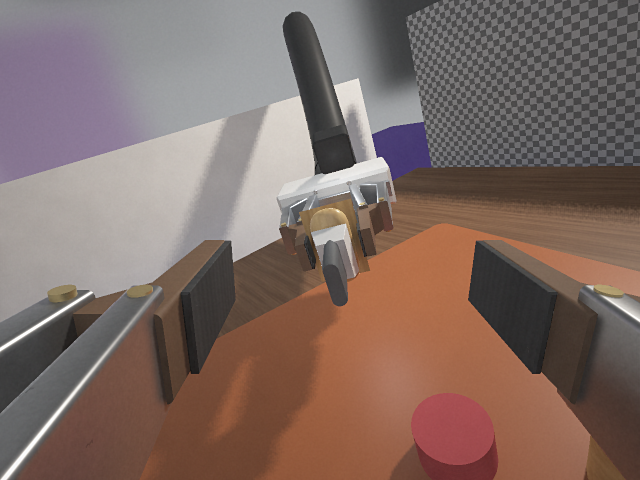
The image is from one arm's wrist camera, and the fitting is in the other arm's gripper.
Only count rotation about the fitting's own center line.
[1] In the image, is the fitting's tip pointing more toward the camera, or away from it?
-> Toward

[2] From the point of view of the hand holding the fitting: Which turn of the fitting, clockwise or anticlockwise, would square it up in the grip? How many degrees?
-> 0°

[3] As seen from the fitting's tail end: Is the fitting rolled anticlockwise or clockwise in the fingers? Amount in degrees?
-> 0°

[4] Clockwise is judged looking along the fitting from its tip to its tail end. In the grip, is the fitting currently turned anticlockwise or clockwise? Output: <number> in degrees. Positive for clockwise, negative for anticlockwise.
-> 0
